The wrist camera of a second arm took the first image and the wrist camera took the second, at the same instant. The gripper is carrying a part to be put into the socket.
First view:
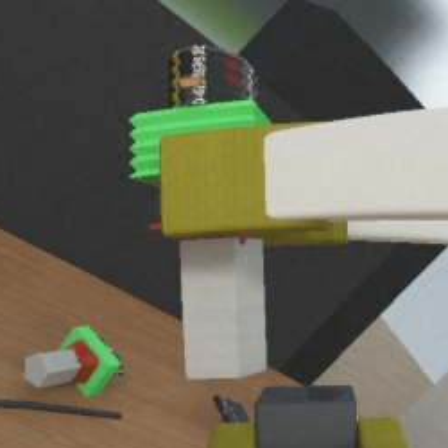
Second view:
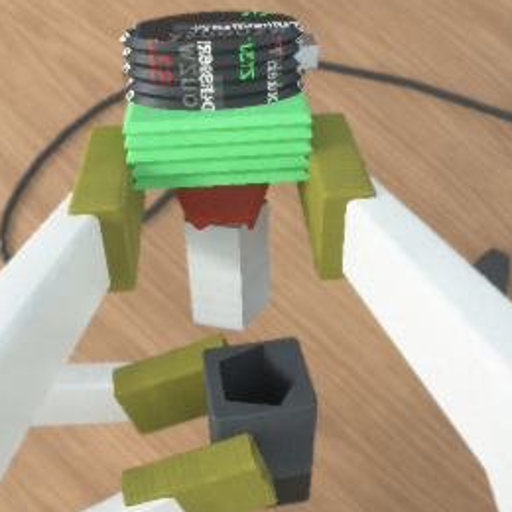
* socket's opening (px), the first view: [306, 393]
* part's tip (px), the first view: [222, 373]
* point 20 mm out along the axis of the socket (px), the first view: [304, 302]
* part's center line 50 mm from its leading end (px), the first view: [214, 142]
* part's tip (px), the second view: [227, 305]
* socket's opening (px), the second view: [257, 375]
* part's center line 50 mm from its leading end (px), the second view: [216, 109]
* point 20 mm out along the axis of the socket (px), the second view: [256, 309]
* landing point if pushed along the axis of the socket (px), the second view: [228, 322]
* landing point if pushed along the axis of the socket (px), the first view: [223, 398]
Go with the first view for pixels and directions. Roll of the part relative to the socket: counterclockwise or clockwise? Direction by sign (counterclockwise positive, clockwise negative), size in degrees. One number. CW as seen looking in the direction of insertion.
-6
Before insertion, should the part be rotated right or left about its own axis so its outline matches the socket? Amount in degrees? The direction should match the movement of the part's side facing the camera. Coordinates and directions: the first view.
right, 6°
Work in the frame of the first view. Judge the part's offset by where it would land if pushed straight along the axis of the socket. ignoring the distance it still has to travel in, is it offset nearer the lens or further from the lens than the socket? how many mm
nearer the lens, 1.9 mm
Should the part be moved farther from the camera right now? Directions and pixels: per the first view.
Yes
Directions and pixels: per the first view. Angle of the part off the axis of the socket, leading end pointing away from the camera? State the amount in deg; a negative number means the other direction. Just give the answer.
0
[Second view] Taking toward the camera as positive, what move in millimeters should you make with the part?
17.2 mm
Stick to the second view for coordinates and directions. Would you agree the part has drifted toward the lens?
No
